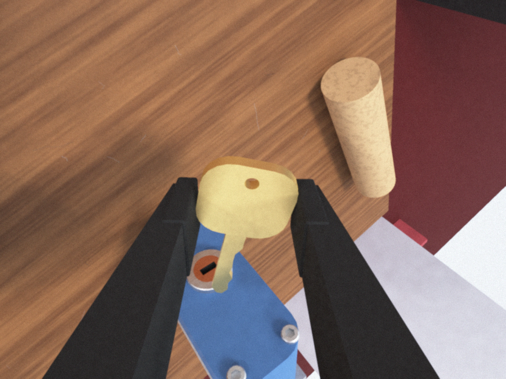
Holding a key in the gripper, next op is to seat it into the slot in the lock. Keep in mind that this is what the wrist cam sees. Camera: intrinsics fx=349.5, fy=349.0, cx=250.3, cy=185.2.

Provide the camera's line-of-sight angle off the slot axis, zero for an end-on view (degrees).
33
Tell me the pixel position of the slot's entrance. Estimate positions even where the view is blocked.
[208, 268]
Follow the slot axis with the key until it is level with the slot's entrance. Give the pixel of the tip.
[221, 296]
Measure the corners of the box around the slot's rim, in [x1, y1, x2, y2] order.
[199, 261, 217, 275]
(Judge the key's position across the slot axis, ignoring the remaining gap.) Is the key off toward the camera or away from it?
toward
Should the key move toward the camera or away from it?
away
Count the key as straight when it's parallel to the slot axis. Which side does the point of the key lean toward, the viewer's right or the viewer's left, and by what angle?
The viewer's left, 17°
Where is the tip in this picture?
[219, 289]
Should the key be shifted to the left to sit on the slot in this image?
Yes
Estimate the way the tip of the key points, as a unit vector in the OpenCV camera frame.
[-0.22, 0.73, 0.65]
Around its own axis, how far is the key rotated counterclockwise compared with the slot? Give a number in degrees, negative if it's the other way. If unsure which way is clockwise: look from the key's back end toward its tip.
-37
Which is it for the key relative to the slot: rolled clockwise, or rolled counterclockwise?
Clockwise
